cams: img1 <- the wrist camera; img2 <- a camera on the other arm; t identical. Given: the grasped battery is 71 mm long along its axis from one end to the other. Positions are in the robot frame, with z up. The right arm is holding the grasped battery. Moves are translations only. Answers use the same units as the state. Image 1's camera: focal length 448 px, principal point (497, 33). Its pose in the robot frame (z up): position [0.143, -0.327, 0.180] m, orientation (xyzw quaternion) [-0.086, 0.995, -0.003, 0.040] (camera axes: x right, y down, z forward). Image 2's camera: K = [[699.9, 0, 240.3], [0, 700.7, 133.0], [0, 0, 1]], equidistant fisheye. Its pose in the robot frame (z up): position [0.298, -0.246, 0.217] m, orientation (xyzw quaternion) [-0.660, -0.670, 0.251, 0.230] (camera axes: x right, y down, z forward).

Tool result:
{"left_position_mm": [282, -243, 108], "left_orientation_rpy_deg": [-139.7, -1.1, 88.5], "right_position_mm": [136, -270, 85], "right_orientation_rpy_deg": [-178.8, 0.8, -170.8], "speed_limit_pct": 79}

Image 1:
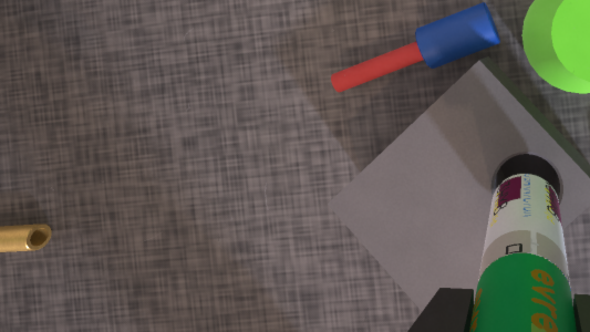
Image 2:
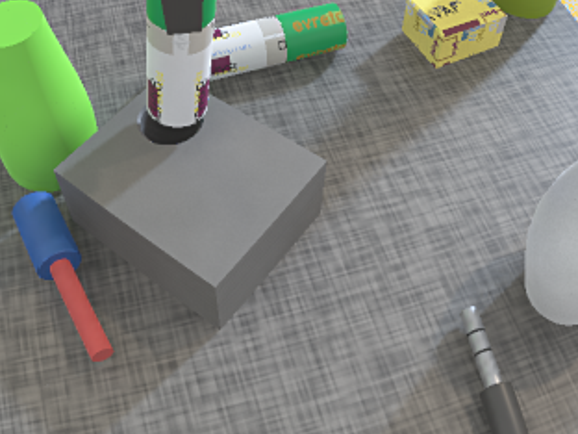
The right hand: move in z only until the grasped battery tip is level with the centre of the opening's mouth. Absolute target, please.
[136, -270, 78]
